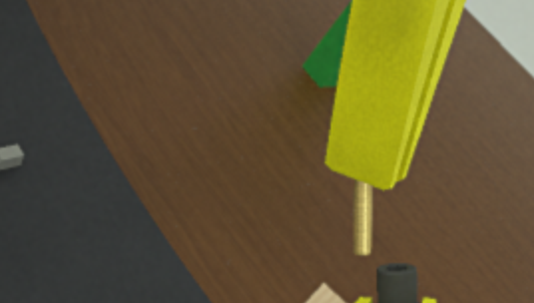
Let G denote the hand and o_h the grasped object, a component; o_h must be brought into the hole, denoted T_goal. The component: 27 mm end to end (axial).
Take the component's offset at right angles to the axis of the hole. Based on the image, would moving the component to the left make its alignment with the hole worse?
Yes
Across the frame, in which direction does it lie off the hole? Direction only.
left
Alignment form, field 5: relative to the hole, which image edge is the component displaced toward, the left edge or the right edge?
Left edge
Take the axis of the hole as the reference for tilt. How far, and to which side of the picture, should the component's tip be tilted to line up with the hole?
2.6° to the right
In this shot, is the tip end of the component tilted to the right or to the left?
It's tilted to the left.
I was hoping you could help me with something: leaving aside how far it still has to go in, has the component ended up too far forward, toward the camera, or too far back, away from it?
back
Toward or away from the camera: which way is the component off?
Away from the camera
